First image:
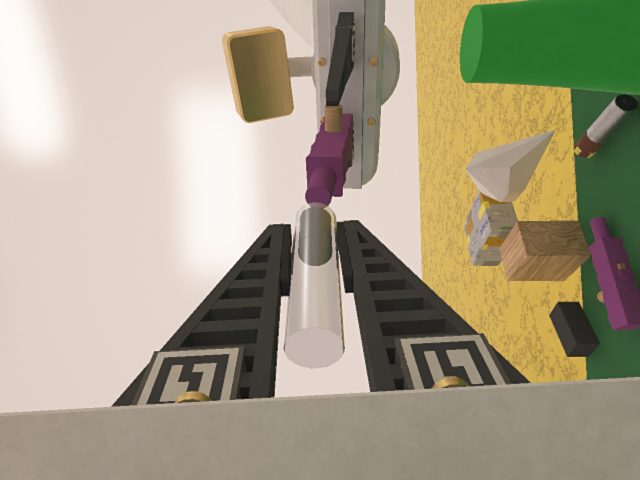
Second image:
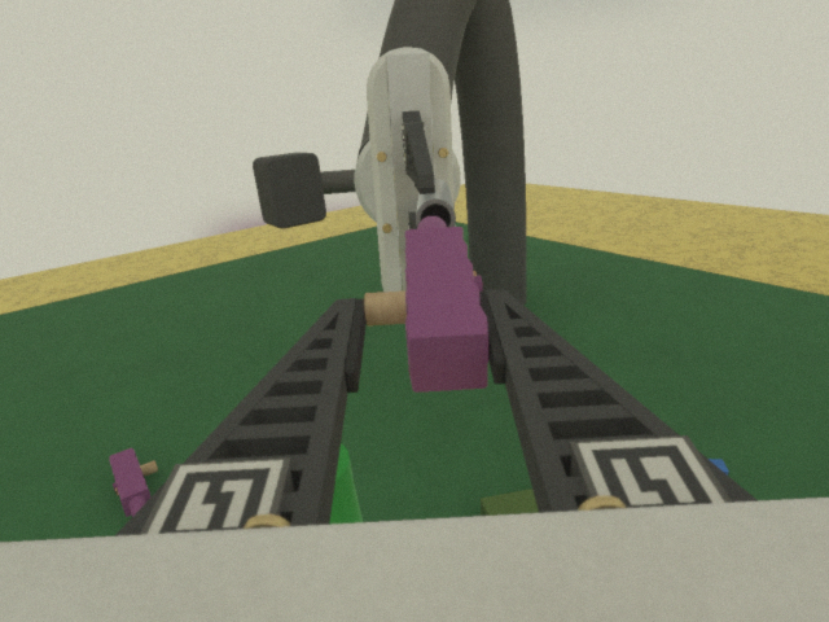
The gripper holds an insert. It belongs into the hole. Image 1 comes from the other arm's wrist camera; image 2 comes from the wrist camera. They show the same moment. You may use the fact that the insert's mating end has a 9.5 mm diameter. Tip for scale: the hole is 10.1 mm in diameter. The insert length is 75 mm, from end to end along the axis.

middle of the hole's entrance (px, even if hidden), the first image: (315, 220)
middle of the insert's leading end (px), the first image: (318, 197)
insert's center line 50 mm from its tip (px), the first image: (334, 146)
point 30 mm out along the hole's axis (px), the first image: (315, 178)
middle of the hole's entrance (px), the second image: (435, 219)
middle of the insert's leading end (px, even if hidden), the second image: (431, 230)
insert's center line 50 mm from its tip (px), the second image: (441, 304)
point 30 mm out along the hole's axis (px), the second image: (436, 239)
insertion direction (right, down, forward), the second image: [0.03, -0.35, 0.93]
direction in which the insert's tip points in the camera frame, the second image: [-0.02, -0.48, 0.88]
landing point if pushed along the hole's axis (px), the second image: (432, 221)
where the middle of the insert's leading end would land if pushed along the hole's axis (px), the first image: (317, 217)

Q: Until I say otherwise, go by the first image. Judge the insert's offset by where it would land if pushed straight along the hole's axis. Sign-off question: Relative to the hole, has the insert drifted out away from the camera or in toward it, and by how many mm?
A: In toward the camera, 1.3 mm

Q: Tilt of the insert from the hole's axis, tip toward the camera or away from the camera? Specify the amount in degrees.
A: toward, 2 deg

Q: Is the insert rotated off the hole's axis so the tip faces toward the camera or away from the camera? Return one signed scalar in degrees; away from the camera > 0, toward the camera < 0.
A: -2

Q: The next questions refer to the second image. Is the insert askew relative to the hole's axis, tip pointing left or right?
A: left

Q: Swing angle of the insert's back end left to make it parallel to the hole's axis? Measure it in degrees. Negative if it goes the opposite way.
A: 3
